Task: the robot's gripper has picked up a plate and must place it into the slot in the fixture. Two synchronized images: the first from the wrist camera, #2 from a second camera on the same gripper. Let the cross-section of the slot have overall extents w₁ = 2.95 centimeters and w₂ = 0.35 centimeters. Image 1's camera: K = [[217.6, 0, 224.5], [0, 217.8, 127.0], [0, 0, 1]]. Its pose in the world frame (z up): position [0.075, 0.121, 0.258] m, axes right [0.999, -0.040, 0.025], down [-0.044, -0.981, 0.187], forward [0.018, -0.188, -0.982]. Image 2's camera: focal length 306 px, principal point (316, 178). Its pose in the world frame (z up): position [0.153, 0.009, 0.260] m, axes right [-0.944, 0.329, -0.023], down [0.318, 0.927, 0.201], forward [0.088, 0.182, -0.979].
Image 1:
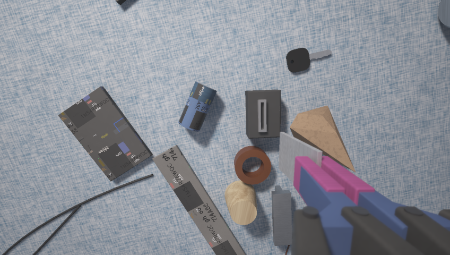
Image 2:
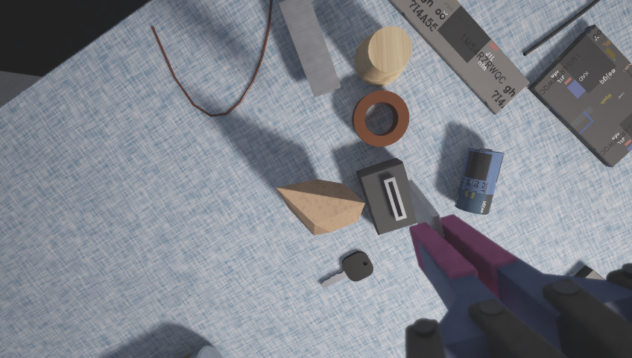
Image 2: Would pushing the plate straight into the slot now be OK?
No. Swing the plate's tail end 5° right and 2° up in the image, pivoting on its leading end. Twist it 2° counterclockwise, as seen from its tail end. Shift the plate 6.0 mm right and 15.9 mm down in the image. Then slide it straight in.
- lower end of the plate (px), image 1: (280, 150)
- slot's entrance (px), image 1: (262, 116)
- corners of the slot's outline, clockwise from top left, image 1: (260, 102), (264, 102), (264, 129), (261, 129)
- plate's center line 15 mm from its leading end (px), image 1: (288, 156)
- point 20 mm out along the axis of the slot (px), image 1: (266, 118)
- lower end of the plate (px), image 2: (415, 204)
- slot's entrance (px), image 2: (395, 199)
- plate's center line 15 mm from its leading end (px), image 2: (421, 214)
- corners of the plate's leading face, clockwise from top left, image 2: (406, 180), (411, 179), (423, 228), (418, 229)
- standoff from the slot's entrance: 69.6 mm
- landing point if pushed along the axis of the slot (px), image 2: (388, 179)
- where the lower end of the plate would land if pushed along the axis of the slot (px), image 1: (263, 131)
